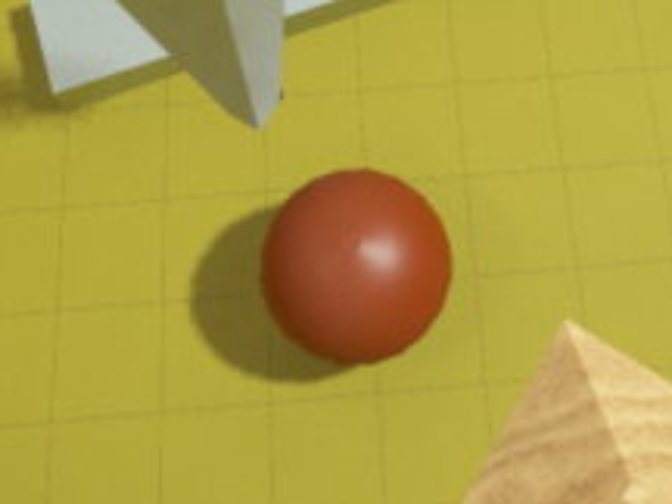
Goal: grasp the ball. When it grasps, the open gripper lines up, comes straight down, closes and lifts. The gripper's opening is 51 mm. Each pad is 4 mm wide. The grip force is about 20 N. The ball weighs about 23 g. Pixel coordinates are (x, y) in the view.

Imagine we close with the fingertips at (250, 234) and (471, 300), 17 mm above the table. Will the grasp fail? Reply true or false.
false
